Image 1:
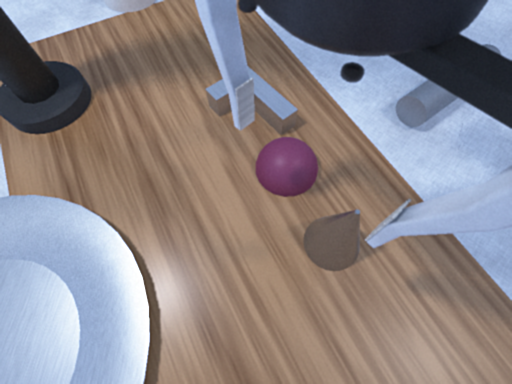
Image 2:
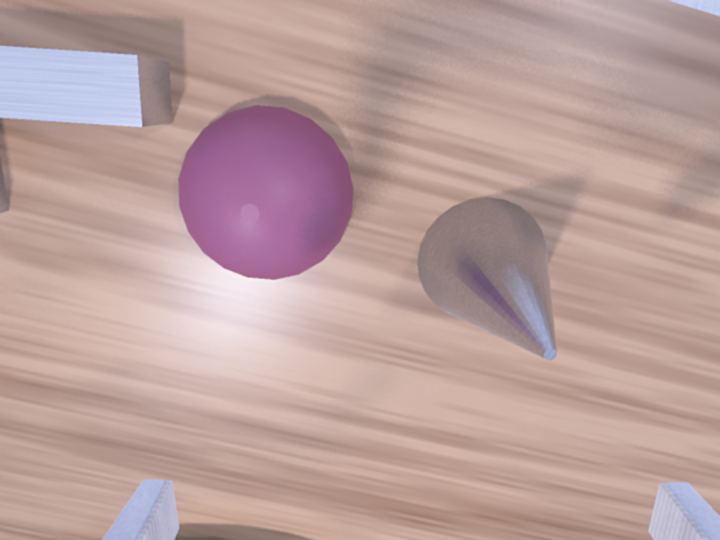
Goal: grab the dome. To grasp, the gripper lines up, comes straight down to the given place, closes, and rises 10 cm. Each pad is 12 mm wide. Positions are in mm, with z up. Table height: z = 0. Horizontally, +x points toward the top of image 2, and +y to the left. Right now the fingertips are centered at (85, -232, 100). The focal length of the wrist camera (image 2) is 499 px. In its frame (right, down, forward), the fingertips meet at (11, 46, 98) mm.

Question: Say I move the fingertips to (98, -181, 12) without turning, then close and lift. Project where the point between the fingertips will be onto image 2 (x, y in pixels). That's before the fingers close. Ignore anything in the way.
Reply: (249, 287)

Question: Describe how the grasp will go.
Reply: A finger catches its edge, and pushes it aside.

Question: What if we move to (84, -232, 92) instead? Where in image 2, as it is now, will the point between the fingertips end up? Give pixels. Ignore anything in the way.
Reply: (410, 483)

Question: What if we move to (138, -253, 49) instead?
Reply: (482, 194)
